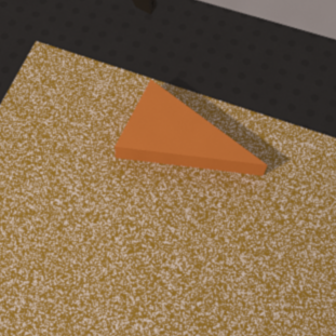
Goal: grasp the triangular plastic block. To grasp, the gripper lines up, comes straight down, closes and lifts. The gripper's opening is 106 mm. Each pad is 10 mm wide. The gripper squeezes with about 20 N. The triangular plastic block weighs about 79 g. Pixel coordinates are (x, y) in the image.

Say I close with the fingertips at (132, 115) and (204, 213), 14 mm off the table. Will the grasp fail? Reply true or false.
true
